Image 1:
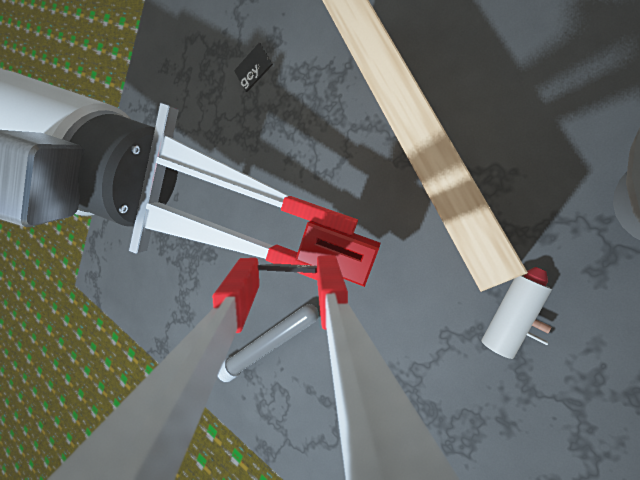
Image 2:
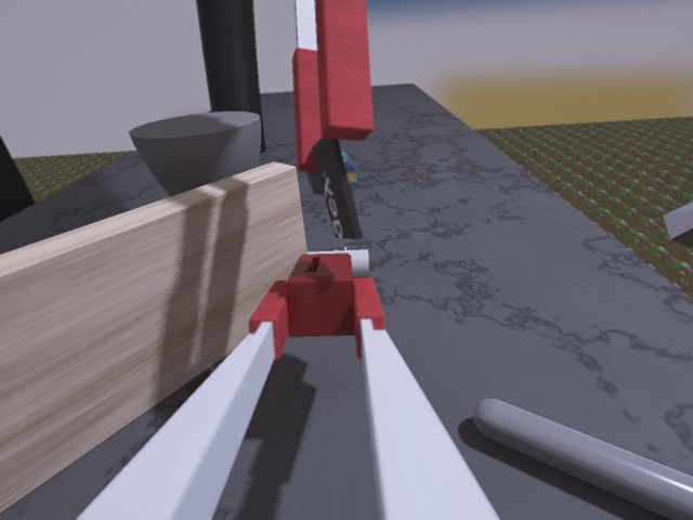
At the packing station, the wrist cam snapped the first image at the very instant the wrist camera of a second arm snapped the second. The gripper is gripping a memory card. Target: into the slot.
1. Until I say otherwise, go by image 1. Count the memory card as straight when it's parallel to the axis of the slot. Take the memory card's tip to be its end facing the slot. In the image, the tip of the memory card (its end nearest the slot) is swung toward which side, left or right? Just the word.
left
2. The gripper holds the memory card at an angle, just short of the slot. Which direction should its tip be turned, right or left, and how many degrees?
Right, 6.6 degrees
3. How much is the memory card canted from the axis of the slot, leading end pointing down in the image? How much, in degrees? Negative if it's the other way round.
11.0
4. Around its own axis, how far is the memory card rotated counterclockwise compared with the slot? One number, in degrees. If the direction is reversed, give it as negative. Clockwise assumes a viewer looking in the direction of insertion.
17.4
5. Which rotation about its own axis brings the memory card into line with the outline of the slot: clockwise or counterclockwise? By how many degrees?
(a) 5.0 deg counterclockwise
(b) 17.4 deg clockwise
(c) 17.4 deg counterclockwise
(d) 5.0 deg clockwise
b
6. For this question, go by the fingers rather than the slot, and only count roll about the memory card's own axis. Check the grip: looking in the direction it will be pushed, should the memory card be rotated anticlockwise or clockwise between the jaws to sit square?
It should be rotated anticlockwise between the jaws.
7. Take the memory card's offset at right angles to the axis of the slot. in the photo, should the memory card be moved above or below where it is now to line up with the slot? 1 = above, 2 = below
1
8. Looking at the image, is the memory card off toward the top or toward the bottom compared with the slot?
It's off toward the bottom of the image.
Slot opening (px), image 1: (338, 249)
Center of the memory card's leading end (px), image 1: (298, 266)
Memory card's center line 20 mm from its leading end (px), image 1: (291, 268)
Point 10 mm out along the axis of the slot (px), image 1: (335, 253)
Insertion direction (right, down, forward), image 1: [0.21, -0.14, 0.97]
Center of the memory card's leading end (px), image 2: (347, 237)
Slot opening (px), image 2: (314, 263)
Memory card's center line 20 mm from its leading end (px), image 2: (332, 176)
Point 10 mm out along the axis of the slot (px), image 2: (312, 236)
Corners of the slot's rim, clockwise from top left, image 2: (312, 256), (319, 256), (315, 271), (307, 271)
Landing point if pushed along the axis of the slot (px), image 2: (348, 272)
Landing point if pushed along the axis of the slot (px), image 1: (304, 261)
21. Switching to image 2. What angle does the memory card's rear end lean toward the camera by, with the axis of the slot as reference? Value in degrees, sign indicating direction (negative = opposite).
-3.4
